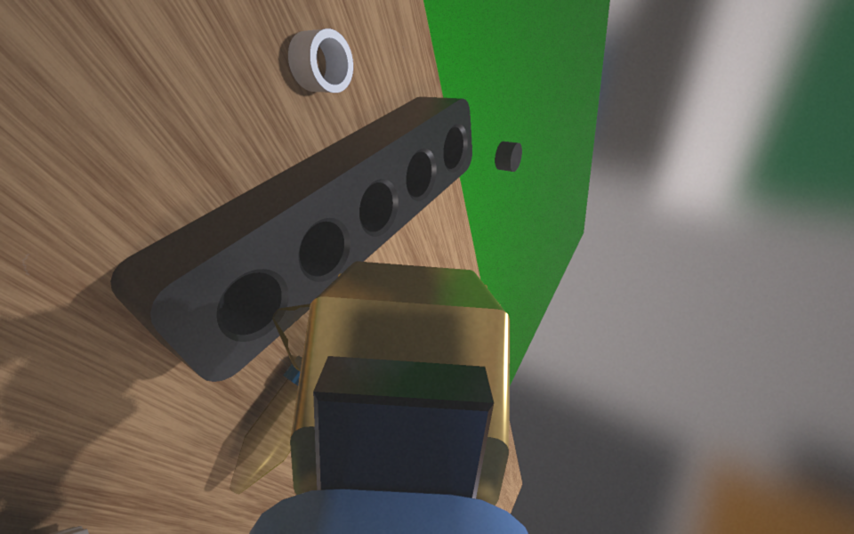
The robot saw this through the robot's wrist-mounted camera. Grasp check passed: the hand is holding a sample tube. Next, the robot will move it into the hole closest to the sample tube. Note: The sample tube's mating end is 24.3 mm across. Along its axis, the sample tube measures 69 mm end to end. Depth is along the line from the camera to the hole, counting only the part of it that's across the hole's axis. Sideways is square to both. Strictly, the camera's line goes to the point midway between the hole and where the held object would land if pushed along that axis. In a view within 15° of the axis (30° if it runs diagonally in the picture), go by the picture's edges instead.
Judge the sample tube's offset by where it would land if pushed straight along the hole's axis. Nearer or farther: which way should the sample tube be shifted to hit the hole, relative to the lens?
Farther
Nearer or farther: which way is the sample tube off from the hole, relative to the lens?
Nearer
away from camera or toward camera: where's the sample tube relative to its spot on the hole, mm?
toward camera, 4.9 mm
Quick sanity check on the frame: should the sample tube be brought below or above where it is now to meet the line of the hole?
Below
